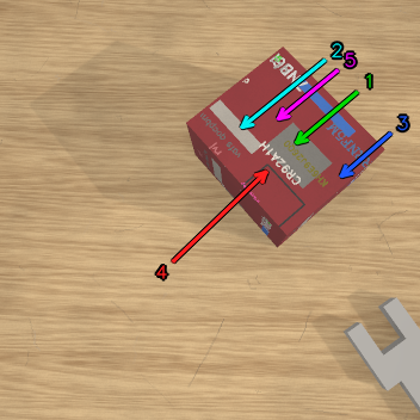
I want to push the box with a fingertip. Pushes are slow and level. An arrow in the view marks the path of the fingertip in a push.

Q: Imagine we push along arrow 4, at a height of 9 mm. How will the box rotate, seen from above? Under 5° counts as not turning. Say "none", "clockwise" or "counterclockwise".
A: none
